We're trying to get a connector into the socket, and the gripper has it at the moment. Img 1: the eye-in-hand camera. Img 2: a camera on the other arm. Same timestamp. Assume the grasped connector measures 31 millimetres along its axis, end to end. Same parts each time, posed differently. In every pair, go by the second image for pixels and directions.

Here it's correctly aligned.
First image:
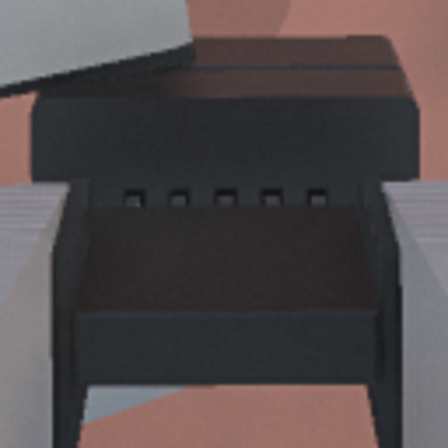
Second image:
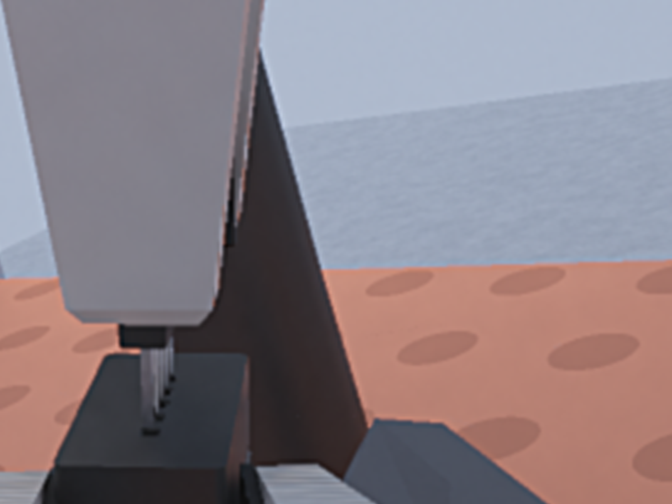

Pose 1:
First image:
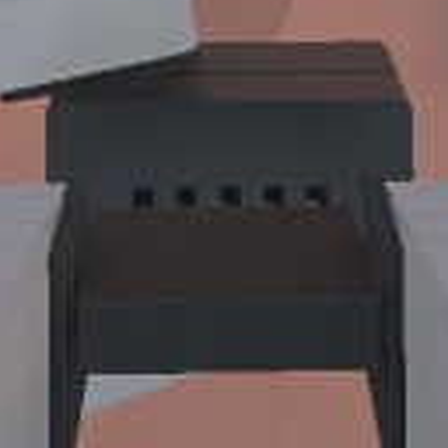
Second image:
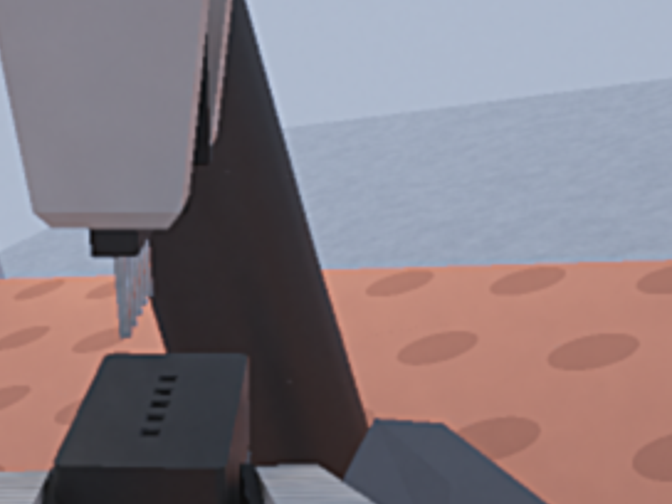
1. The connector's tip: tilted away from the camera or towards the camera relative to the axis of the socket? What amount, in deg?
towards, 2°
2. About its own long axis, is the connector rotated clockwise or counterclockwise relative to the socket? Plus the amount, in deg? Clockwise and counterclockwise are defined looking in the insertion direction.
0°
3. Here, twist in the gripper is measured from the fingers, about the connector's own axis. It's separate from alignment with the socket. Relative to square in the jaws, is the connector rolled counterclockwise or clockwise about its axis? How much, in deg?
0°
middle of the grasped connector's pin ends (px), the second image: (136, 315)

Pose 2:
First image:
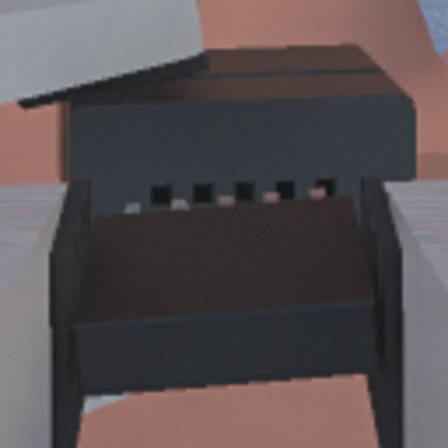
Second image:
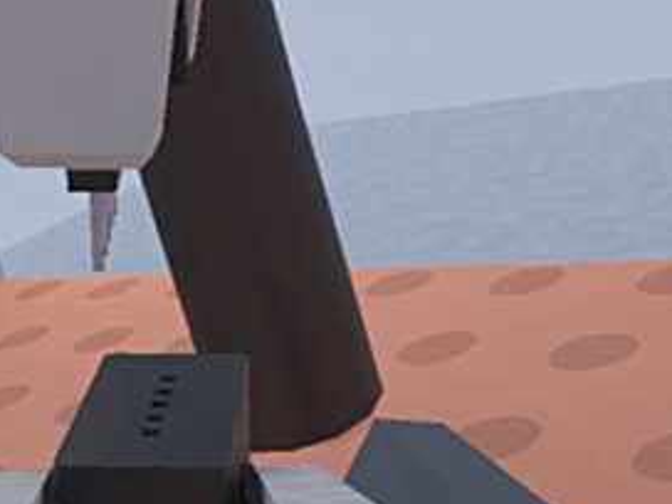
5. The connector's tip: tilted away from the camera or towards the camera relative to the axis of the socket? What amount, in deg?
away, 7°
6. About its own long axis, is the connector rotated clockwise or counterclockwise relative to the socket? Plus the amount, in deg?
counterclockwise, 4°
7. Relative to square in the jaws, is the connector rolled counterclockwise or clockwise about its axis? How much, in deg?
counterclockwise, 4°
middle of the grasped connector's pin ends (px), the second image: (105, 240)

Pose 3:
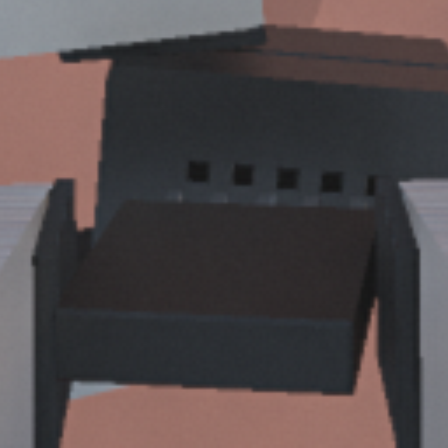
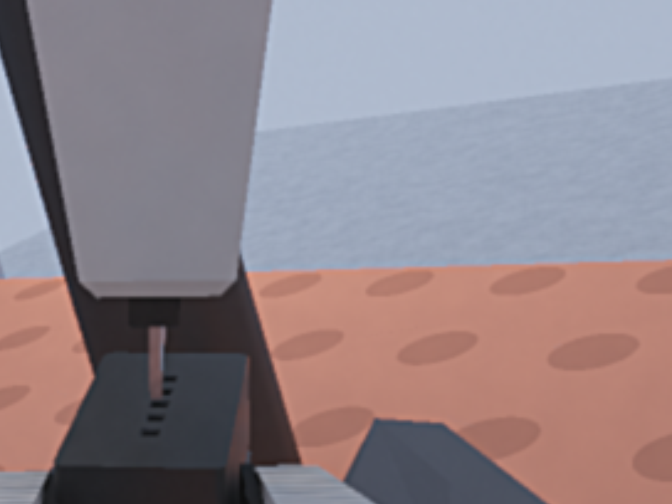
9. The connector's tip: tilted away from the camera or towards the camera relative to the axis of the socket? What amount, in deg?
away, 9°
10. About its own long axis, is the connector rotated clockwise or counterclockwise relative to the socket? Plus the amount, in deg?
counterclockwise, 5°
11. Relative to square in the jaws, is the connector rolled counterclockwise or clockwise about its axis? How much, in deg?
0°
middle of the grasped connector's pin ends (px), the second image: (158, 359)
